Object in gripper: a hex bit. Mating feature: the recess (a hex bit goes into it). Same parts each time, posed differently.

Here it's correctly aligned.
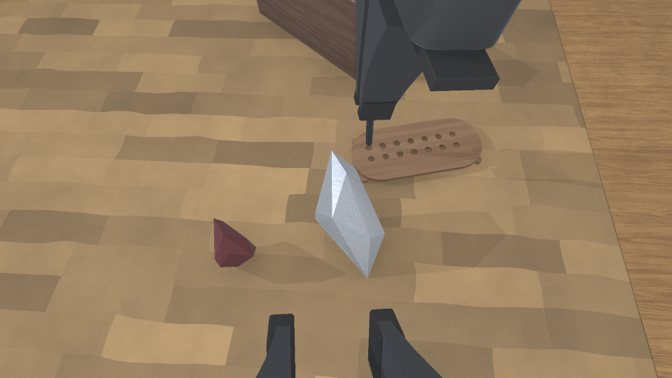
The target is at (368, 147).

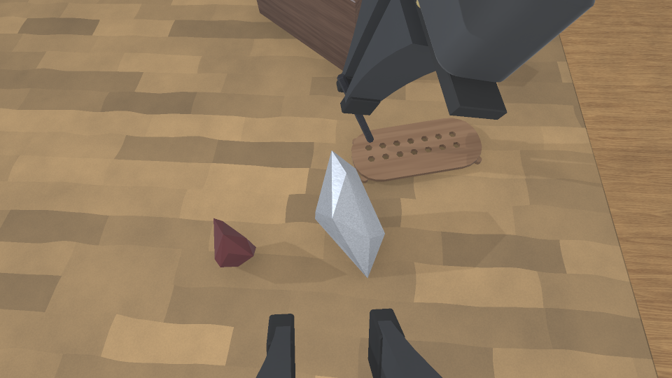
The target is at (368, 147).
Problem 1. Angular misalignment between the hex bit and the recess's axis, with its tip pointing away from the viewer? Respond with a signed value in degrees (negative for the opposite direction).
-6

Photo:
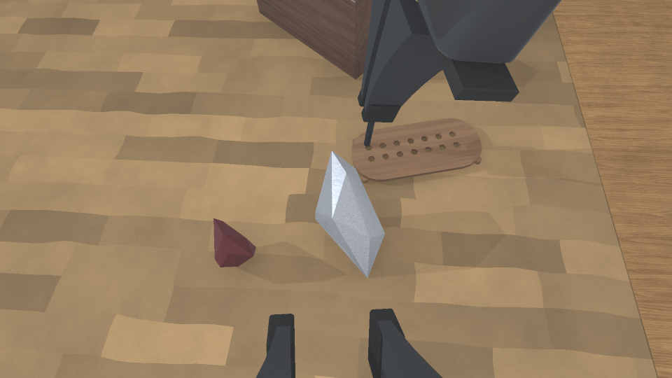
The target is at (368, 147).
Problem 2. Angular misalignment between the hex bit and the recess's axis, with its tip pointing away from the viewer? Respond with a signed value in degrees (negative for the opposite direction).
0

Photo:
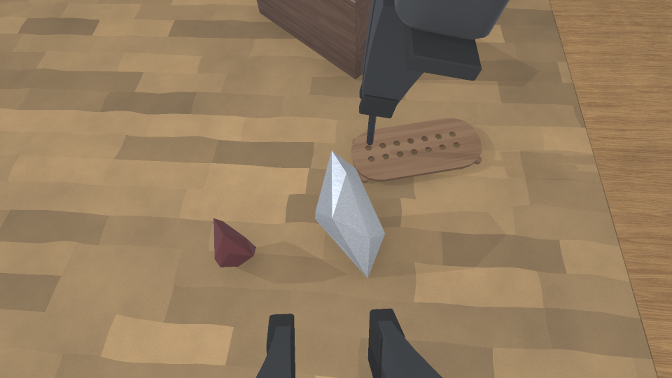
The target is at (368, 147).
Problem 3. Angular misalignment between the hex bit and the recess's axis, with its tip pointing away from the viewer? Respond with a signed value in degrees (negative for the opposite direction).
-3

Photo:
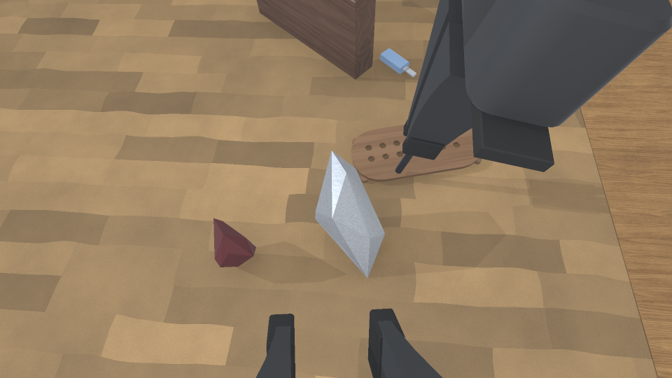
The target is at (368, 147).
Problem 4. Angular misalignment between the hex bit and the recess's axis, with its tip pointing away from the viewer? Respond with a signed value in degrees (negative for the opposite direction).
2

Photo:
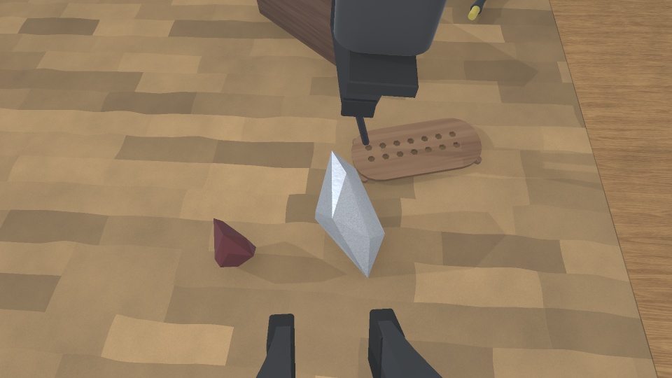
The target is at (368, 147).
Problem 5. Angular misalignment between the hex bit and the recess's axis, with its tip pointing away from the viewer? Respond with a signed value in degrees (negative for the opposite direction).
-4

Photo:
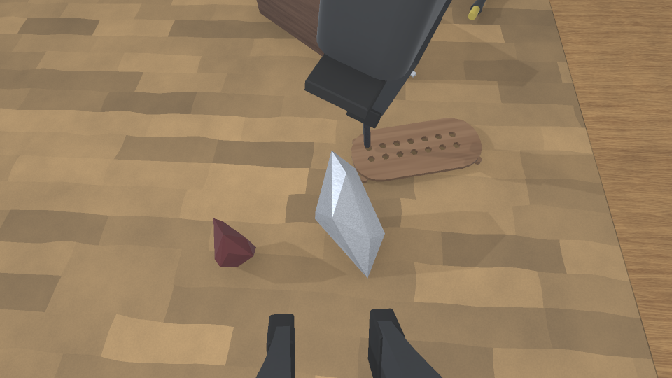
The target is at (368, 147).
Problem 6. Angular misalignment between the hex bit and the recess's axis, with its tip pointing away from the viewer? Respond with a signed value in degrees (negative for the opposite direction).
-1

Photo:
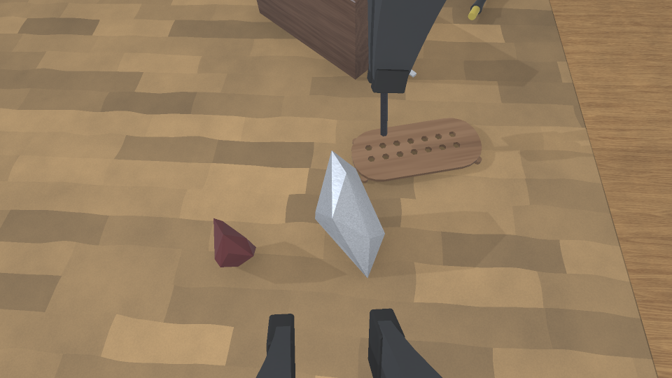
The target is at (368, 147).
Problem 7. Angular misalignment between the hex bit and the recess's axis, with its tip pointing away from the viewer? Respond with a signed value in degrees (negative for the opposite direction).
-17
